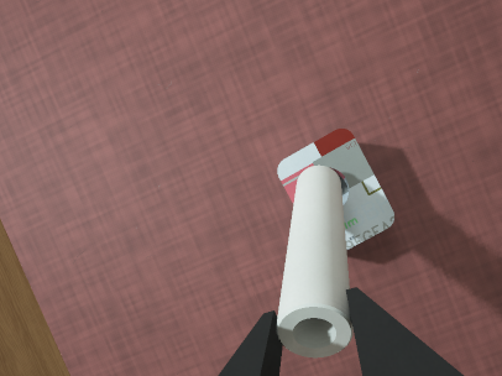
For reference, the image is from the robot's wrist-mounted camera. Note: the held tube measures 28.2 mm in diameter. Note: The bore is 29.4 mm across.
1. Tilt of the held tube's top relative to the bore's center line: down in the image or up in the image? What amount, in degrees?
31 deg down

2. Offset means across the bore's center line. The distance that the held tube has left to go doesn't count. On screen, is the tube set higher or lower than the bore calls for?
higher

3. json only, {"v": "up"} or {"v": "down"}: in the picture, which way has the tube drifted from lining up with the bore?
{"v": "up"}
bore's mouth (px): [326, 190]
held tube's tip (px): [318, 186]
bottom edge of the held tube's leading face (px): [319, 206]
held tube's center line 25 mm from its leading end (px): [318, 205]
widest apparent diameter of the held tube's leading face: 45 px
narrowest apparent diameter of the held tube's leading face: 41 px
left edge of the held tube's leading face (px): [296, 187]
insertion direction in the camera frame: [0.08, -0.08, 0.99]

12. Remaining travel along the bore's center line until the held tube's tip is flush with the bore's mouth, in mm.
Hard to tell when looking along the axis: roughly 0 to 17 mm. A side view would settle it.
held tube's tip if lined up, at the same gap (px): [325, 189]
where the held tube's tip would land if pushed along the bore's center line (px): [319, 187]
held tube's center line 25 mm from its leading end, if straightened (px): [316, 182]
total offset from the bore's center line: 5 mm
